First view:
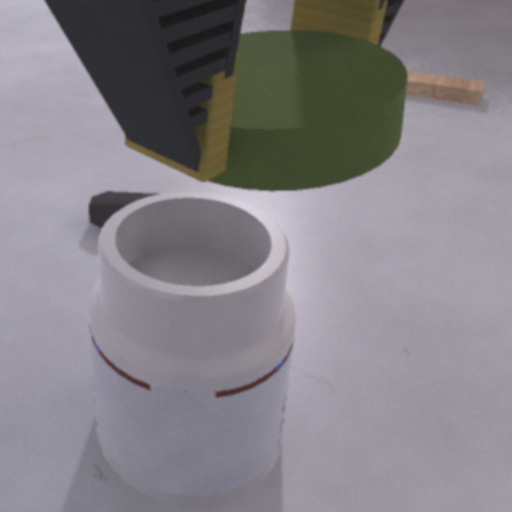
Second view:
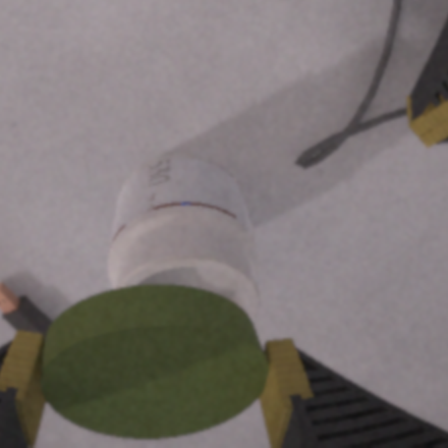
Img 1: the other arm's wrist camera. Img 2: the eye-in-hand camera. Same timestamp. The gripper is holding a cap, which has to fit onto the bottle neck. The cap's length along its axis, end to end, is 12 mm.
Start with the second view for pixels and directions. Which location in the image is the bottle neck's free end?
(187, 310)
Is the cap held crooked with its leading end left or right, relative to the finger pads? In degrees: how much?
5 degrees left
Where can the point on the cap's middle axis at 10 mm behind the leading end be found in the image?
(155, 384)
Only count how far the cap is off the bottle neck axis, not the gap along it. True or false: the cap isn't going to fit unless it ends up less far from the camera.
False
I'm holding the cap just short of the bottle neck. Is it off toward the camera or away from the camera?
It's off toward the camera.
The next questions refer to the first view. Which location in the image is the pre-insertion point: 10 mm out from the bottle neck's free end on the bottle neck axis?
(193, 198)
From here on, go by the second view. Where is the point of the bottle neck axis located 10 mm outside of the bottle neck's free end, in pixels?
(188, 334)
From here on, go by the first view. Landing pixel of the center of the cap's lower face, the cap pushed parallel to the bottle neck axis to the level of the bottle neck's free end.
(263, 239)
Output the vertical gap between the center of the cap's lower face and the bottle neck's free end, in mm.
27.5
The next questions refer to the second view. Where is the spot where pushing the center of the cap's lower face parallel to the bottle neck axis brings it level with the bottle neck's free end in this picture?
(153, 279)
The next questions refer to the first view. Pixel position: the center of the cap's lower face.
(272, 127)
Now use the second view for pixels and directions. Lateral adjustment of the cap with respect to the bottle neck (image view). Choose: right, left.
Right
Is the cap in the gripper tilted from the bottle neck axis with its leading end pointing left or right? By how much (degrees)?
5 degrees left
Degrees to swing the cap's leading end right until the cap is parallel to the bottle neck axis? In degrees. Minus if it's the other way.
+5
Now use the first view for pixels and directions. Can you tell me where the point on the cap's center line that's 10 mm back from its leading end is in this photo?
(272, 82)
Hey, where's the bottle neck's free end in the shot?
(192, 237)
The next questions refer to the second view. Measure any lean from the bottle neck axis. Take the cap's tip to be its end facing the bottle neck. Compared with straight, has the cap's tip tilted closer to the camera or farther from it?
Closer to the camera.
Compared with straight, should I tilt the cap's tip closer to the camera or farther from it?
Farther from the camera.
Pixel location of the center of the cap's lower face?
(151, 351)
